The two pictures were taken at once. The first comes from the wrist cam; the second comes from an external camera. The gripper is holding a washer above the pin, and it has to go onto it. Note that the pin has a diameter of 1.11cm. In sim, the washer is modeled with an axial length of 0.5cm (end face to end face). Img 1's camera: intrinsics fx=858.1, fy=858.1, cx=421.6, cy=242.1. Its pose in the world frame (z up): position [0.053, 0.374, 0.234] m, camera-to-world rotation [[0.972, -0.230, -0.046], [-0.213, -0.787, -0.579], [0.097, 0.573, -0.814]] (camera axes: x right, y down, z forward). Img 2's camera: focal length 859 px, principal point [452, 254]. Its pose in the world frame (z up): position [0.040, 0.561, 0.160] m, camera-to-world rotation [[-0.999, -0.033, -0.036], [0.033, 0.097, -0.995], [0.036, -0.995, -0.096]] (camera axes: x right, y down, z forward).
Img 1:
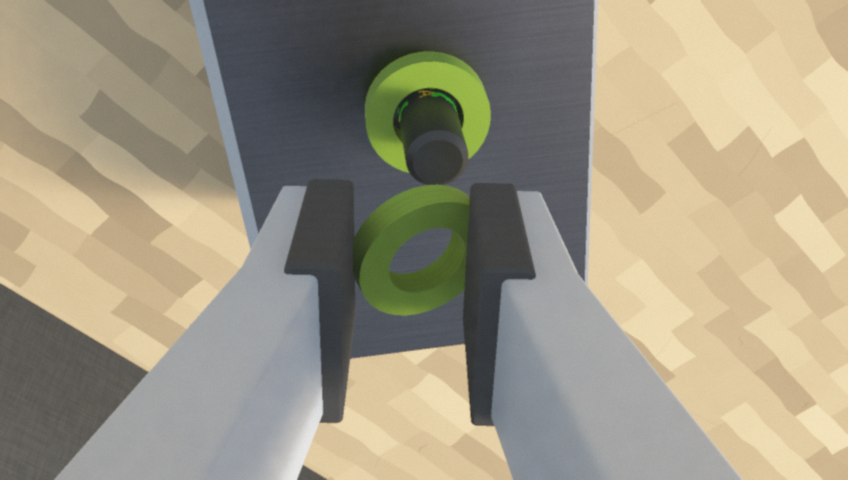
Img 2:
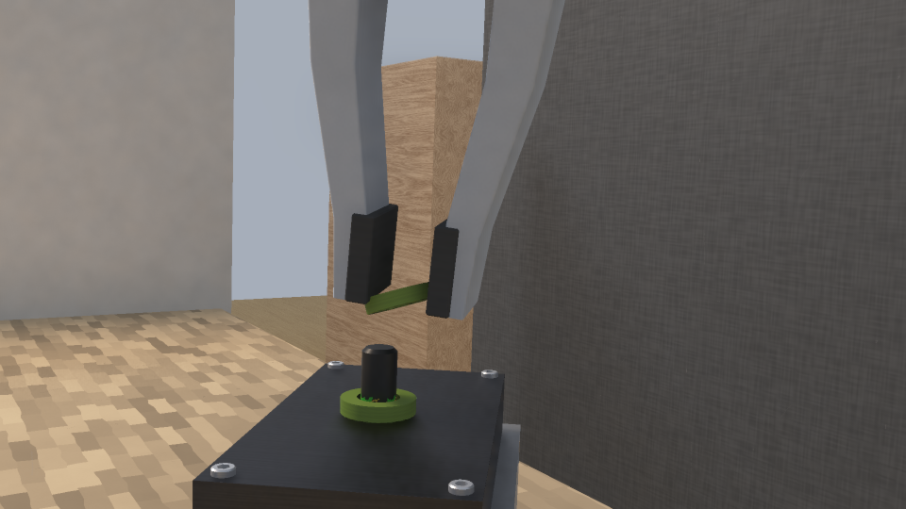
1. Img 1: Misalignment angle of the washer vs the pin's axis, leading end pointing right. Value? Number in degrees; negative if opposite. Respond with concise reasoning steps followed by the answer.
Leading end at [415, 242]
10 mm back along its center line: [440, 280]
If it were straight, that would be at [421, 278]
The difference has a component of 18.4 px right
At about 6.33 px/mm, that's 18.4 / 6.33 = 2.9 mm
Its tail end leans asin(2.9 / 10) = 17° that way, so its leading end points left
So: -17
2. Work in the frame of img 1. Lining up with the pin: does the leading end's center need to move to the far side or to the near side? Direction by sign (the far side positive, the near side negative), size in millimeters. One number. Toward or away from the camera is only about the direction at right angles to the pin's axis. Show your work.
Img 1: leading end at [415, 242], pin at [438, 162]
Img 2: leading end at [403, 305], pin at [379, 346]
Let g be the gap along the axis, d the offset away from img 1's camera, and s the offset to the right in img 1
s ≈ -6.3 mm
In img 1 it looks 12.1 mm out along the axis: 0.51 g + 0.86 d + 0.04 s = 12.1
In img 2 it looks 13.1 mm out along the axis: 0.98 g + 0.2 d + 0.02 s = 13.1
Solving: g = 12.0 mm, d = 7.2 mm
So: -7.2
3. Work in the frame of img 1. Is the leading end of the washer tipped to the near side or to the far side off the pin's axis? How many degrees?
near side, 9°
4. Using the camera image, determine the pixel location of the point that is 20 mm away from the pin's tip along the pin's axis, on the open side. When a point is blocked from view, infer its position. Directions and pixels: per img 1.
[452, 226]
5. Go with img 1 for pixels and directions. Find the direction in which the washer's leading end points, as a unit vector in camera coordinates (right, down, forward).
[-0.40, -0.61, 0.68]
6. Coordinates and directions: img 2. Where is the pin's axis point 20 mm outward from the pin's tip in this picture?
[381, 282]
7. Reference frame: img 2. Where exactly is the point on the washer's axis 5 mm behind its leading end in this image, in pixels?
[399, 290]
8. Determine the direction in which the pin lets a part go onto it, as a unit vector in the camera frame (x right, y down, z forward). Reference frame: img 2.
[-0.04, 0.99, 0.10]
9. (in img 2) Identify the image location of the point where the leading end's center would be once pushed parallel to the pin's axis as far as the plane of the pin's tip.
[402, 343]
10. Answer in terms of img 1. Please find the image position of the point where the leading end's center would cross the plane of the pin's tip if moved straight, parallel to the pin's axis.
[409, 203]
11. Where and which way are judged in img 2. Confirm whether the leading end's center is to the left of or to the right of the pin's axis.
right
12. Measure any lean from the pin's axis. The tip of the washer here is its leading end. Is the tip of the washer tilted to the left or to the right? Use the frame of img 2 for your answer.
The tip is tilted to the right.
